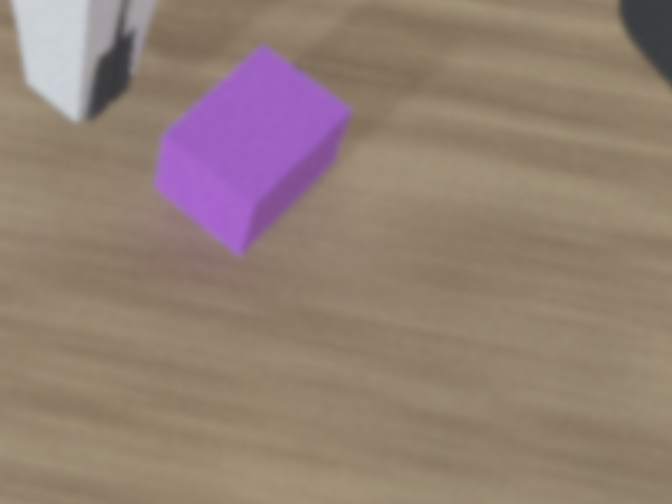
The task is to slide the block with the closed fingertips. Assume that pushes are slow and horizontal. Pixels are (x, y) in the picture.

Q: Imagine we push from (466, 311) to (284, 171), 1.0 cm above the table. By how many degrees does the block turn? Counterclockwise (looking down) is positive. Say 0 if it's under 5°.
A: 0
